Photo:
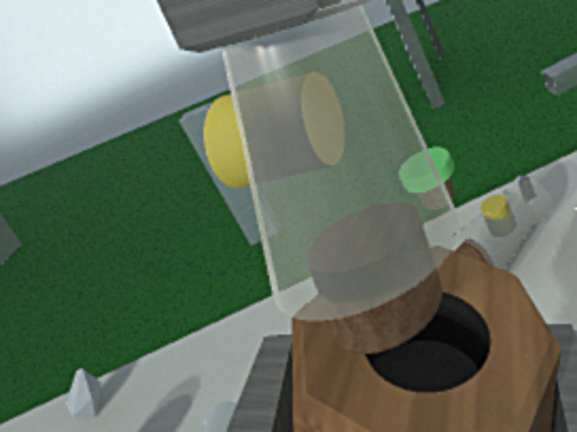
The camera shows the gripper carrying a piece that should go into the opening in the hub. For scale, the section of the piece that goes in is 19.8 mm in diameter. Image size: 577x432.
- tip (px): [389, 310]
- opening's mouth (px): [427, 335]
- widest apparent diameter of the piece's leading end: 114 px
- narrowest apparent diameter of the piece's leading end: 64 px
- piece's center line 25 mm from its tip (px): [345, 179]
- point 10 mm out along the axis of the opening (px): [430, 286]
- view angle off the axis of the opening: 47 degrees
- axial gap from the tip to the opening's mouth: 5.2 mm
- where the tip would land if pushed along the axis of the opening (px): [388, 335]

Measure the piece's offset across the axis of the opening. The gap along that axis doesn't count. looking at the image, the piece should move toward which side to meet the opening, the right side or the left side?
the right side

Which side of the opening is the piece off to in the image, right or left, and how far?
Left, 6.9 mm

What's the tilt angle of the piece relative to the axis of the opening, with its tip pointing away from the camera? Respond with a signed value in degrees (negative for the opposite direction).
-5

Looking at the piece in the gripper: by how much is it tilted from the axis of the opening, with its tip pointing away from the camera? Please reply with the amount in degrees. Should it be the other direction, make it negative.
-5

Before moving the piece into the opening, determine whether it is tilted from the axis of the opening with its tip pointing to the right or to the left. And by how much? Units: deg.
19 degrees right

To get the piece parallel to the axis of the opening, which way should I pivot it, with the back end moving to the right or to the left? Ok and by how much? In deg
19 degrees right
